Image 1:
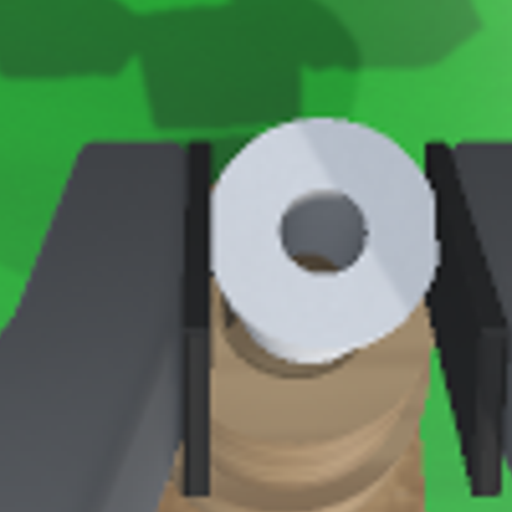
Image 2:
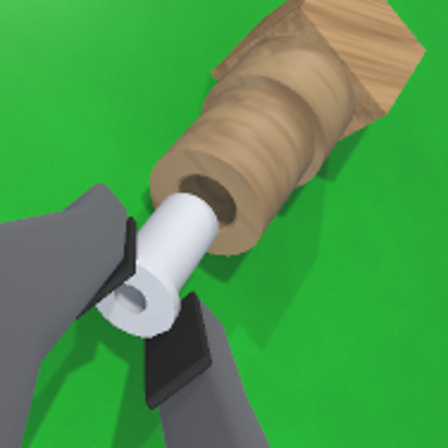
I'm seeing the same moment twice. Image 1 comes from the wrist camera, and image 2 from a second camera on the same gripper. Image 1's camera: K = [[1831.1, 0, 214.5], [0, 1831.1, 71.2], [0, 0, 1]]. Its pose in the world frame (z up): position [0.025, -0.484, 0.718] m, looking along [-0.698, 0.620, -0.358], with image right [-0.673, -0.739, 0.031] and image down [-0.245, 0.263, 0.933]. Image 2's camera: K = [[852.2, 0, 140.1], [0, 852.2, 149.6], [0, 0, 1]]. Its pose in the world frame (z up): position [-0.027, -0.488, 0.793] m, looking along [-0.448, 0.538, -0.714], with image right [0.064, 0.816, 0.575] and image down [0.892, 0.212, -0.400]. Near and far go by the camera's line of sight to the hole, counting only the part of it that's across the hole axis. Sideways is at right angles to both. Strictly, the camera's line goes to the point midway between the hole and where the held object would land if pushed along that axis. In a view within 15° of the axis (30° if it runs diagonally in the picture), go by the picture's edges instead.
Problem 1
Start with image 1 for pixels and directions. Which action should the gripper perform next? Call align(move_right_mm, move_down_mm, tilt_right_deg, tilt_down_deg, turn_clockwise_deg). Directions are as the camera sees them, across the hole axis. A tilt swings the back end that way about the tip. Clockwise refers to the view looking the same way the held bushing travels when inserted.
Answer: align(-0.8, -0.9, 0, -5, 0)

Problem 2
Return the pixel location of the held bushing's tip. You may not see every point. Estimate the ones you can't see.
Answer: (308, 289)

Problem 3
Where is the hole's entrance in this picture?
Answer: (294, 298)

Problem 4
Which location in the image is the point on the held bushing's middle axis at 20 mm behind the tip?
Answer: (321, 240)

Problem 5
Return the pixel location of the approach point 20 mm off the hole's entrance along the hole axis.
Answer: (305, 231)

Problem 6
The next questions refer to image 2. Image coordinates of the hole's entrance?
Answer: (204, 204)

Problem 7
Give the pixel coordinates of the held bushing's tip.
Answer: (188, 219)

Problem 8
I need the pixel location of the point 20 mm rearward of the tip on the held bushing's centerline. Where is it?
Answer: (138, 287)

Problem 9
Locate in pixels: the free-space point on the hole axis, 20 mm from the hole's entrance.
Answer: (152, 270)

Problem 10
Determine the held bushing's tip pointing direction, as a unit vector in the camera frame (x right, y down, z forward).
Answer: [0.45, -0.49, 0.75]

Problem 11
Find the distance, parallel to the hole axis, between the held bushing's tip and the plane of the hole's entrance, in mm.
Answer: 7 mm

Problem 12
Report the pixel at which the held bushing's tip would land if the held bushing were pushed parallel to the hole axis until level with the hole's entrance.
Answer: (205, 199)

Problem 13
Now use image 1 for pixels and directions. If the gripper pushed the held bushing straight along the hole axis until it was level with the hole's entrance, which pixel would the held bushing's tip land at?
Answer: (304, 309)
